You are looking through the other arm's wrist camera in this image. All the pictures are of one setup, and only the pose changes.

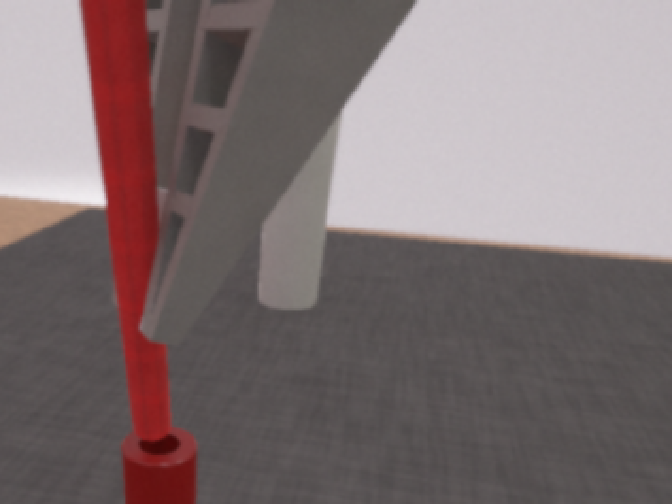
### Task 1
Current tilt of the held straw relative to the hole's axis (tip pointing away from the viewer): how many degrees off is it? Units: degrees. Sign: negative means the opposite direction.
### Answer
16

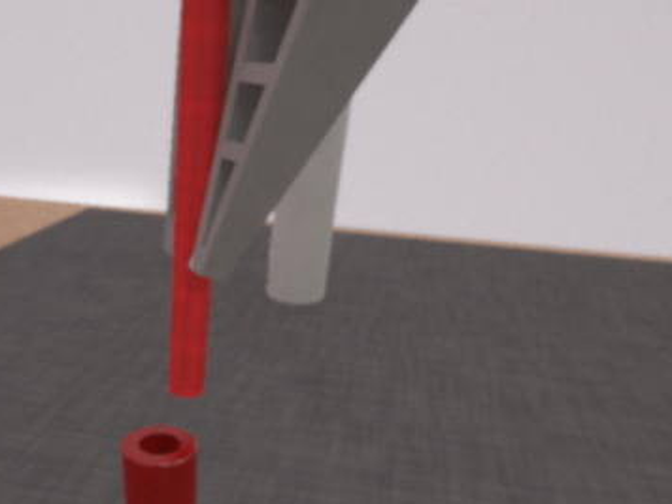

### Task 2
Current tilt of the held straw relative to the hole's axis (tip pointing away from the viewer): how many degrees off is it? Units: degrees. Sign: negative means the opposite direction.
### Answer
-1

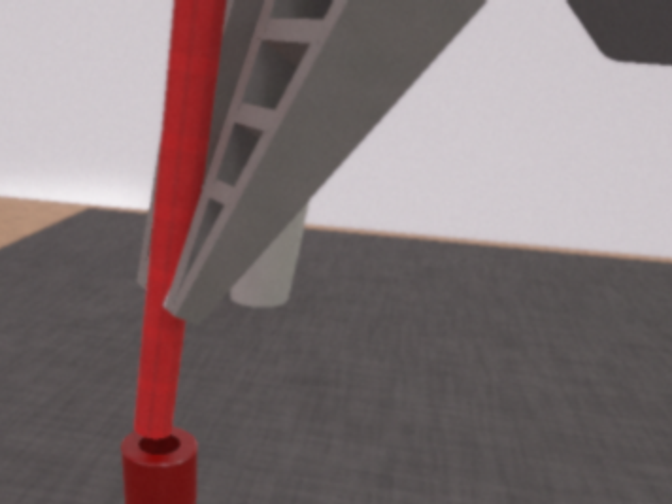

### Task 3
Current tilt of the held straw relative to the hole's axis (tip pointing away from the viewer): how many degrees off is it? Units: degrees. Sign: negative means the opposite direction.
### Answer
-1

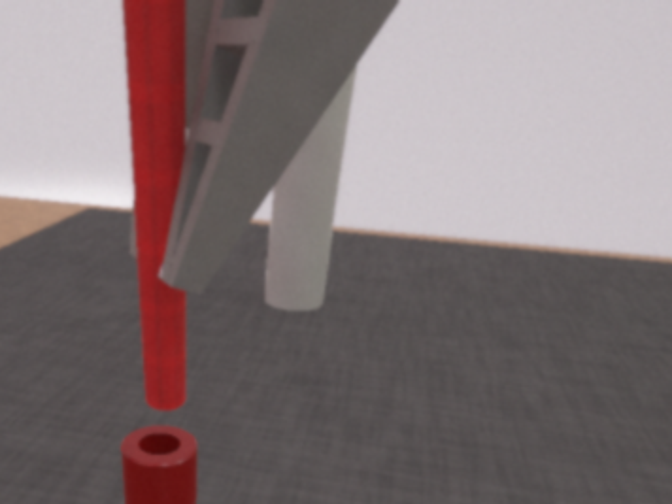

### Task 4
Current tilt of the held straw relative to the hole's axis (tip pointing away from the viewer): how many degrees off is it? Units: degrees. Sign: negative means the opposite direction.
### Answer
12
